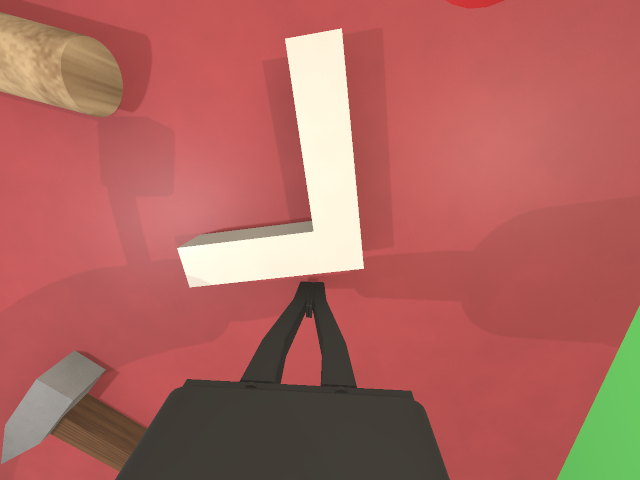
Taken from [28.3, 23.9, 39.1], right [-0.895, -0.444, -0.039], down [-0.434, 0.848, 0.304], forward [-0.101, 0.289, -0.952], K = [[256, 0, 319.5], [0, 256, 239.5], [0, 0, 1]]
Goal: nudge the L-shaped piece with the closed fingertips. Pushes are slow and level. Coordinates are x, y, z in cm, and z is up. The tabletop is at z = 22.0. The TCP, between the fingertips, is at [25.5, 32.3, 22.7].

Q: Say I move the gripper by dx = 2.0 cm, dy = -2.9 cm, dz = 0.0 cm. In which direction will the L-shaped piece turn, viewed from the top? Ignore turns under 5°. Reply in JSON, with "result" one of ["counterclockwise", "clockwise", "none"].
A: {"result": "none"}
